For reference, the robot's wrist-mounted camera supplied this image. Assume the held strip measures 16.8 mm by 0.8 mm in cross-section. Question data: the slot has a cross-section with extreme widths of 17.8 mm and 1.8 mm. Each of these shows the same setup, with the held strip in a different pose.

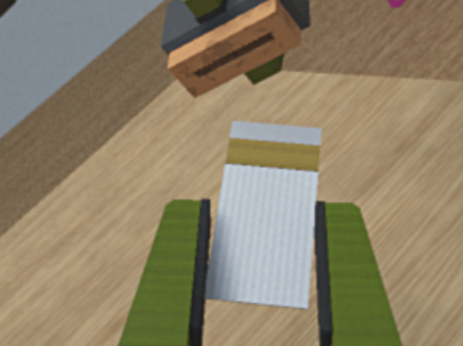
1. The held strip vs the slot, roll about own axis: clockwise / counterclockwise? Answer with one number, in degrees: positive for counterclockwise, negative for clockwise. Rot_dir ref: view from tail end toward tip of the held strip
-34

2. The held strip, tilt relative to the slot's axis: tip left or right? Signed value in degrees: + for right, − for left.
5
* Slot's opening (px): (233, 56)

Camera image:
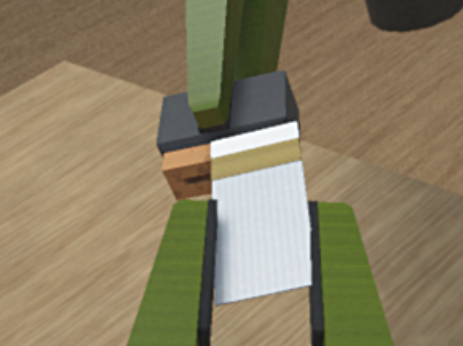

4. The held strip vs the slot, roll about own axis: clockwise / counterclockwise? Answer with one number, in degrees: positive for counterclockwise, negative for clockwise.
-1

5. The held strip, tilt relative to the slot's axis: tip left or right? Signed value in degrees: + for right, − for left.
-4
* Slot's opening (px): (227, 174)

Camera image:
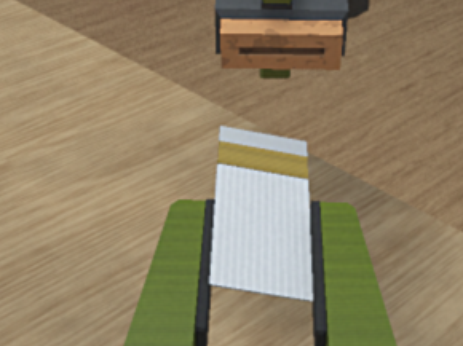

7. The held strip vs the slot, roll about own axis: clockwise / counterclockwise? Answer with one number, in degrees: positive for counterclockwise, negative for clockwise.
-13

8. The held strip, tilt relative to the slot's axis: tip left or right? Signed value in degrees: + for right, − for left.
0
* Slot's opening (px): (281, 51)

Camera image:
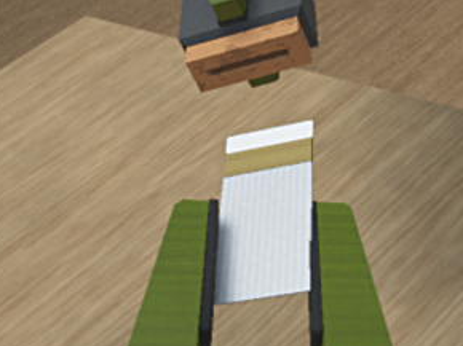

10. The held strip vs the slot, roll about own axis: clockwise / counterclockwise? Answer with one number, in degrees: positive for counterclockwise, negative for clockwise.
0

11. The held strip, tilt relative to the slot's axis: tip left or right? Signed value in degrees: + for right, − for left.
3
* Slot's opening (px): (248, 63)
